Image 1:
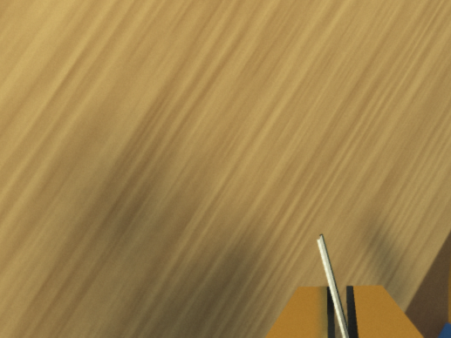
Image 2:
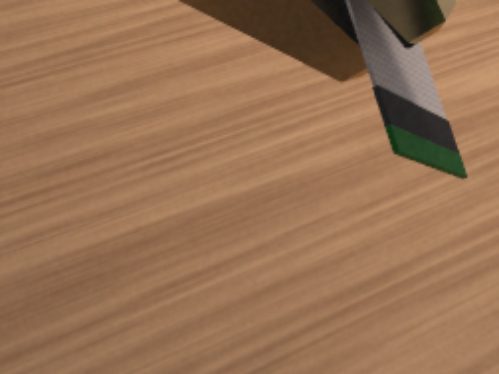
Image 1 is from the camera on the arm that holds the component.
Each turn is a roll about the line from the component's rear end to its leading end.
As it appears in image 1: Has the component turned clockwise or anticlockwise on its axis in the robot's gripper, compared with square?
Anticlockwise
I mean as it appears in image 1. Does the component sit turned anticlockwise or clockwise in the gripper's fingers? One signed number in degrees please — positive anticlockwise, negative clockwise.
15
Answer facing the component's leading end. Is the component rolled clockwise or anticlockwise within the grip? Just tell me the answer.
Clockwise
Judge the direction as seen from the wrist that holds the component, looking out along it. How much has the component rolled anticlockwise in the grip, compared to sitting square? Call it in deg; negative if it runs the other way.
15
